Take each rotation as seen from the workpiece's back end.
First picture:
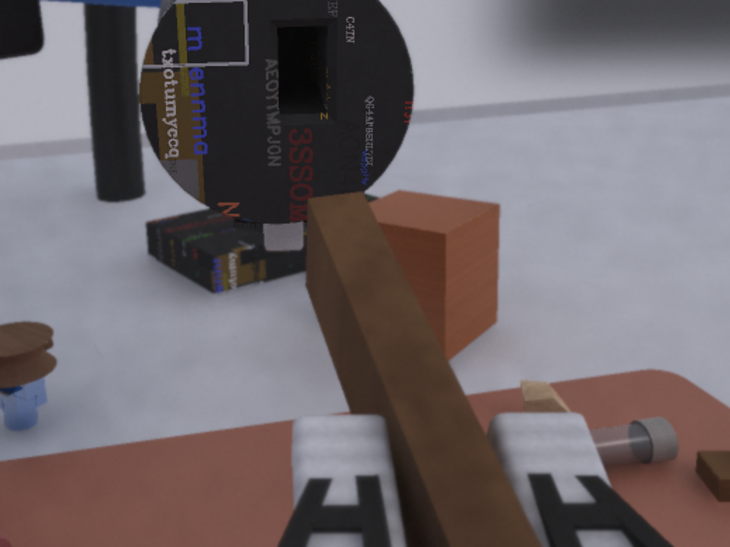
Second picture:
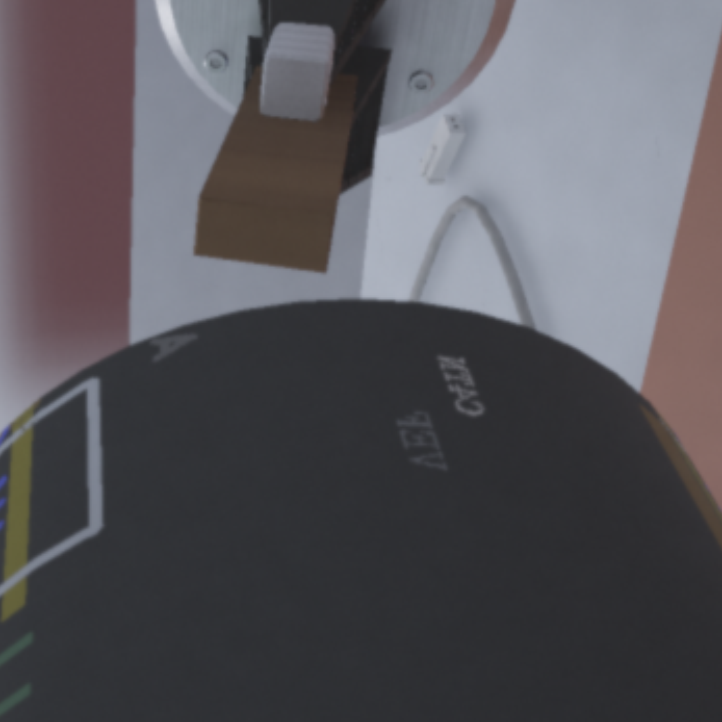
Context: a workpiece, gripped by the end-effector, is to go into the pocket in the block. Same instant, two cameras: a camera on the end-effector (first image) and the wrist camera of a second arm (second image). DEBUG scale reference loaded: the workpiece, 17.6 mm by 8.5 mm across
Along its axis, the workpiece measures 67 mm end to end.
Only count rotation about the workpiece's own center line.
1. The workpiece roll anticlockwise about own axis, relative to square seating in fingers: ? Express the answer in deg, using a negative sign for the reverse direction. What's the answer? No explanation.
0
